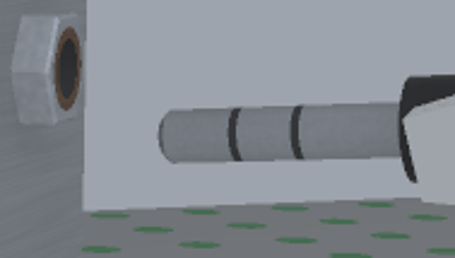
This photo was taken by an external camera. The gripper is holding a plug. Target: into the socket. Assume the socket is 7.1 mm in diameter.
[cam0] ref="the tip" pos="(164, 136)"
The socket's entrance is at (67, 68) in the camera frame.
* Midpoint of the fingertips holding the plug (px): (441, 133)
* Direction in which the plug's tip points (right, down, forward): [-0.90, 0.02, 0.43]
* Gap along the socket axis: 10.7 mm
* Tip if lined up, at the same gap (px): (155, 72)
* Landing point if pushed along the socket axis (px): (78, 132)
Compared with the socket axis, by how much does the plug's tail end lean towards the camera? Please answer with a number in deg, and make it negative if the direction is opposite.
4
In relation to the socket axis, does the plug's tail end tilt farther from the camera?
No
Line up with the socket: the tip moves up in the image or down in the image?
Up
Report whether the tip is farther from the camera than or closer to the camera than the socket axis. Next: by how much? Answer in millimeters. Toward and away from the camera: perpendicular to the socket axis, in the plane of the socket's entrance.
5.3 mm farther
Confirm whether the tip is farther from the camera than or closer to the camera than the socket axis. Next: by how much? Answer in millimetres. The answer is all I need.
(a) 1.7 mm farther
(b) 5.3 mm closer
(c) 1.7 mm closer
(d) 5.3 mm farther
d
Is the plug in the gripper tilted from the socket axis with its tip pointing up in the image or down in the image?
Down
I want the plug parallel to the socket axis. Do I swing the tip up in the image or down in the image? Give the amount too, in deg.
4° up
